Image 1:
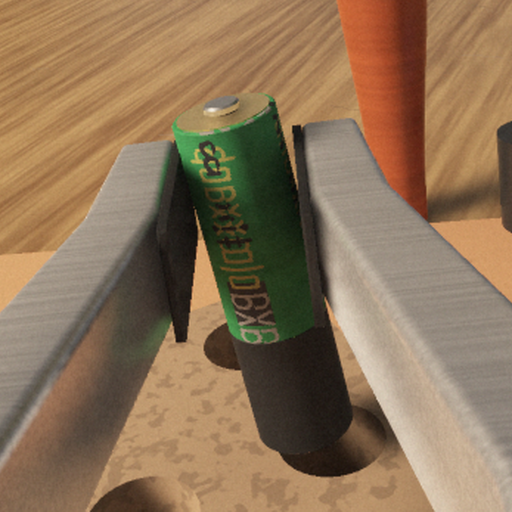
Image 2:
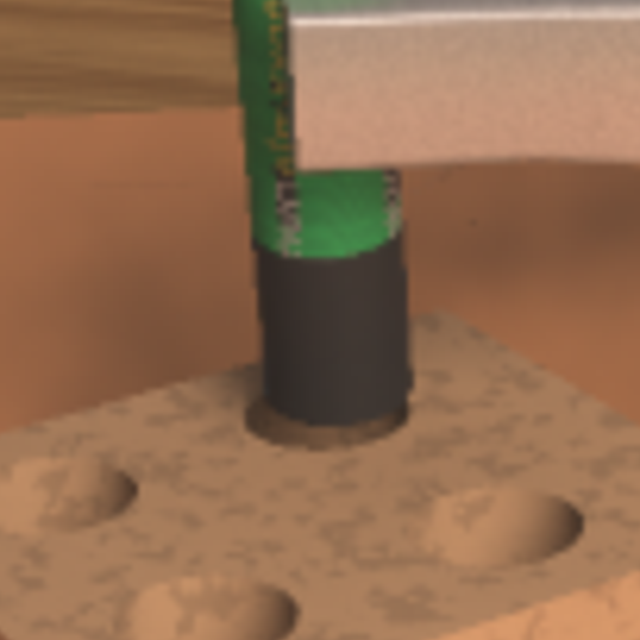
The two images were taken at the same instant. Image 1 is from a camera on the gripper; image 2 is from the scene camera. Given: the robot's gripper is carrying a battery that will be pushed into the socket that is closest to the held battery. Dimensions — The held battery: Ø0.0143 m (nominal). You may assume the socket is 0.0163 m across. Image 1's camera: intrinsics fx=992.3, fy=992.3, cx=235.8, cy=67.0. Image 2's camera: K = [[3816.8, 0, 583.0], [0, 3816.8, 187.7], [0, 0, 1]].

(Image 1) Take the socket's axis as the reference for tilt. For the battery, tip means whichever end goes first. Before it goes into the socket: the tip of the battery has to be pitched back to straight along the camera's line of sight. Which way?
Away from the lens

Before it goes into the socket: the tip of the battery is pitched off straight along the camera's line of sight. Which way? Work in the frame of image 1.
Toward the lens

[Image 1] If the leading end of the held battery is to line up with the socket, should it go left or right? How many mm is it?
3.4 mm right

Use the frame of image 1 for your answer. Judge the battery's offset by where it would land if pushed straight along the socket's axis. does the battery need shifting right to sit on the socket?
yes

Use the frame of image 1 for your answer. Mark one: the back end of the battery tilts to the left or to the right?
left

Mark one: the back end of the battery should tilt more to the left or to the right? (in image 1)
right
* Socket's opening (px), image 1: (331, 438)
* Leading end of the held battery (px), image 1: (306, 423)
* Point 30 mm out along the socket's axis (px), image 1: (308, 261)
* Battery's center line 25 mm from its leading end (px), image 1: (266, 274)
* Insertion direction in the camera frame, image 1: [0.14, 0.94, 0.31]
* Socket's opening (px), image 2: (326, 414)
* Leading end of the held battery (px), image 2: (339, 390)
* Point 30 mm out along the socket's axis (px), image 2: (313, 125)
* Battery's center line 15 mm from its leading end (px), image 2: (329, 254)
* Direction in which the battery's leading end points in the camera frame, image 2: [0.03, 0.88, 0.47]
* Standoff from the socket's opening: 3.9 mm
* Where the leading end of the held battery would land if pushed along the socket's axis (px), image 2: (341, 427)
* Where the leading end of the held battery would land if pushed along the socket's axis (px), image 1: (309, 445)

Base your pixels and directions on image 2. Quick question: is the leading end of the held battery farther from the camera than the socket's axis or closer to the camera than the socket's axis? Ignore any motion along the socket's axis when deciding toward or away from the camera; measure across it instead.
Closer

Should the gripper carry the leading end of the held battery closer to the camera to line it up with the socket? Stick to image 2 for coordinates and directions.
No
